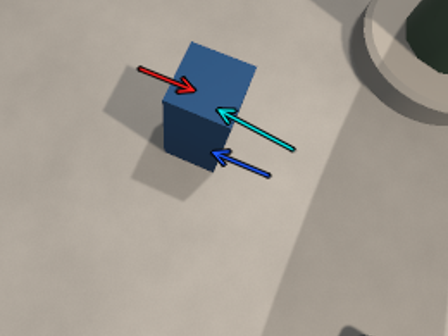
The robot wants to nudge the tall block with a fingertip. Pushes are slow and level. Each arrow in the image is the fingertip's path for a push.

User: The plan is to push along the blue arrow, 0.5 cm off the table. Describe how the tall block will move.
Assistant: It slides, and turns clockwise by about 25° (seen from above).
